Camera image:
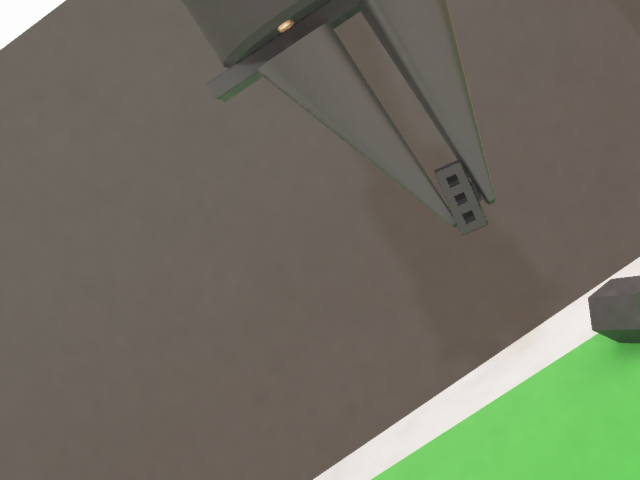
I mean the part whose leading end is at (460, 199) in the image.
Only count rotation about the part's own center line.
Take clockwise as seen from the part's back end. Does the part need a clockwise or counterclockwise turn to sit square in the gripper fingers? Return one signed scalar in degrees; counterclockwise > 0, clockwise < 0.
-9
